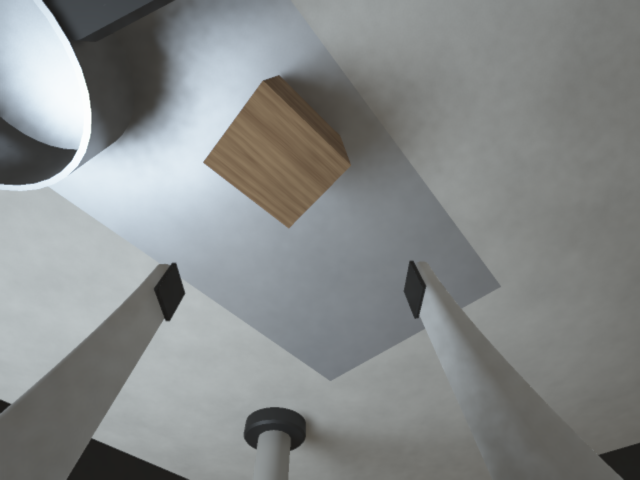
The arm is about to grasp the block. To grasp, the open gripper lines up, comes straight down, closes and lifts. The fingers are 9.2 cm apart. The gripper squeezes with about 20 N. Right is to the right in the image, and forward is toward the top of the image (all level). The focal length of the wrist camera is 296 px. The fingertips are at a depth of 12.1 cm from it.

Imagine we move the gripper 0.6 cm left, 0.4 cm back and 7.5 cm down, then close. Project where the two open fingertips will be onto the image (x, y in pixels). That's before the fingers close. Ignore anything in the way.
[218, 209] and [363, 209]

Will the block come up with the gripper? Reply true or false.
false
